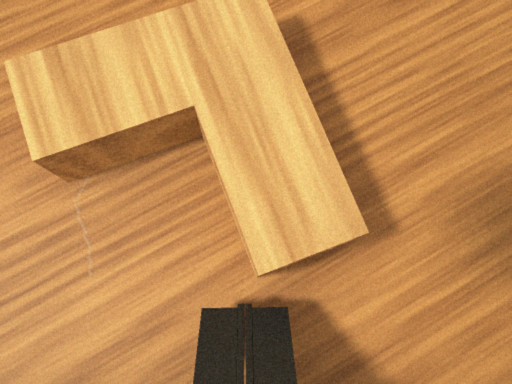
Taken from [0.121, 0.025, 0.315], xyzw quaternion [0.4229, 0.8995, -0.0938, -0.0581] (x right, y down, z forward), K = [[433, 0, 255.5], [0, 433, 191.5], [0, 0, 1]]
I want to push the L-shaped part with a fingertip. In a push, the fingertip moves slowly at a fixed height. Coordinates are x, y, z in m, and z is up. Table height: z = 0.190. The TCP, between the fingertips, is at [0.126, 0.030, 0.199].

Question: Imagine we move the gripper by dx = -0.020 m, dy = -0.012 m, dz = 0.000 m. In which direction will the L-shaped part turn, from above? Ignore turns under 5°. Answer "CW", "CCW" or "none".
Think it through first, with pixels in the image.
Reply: The push goes from [244, 317] to [257, 228].
In the image, it goes mostly up.
The center of mass is at [204, 121].
The push's line passes right of the center of mass.
Pushing up, right of the center of mass, turns it counterclockwise.
Answer: CCW
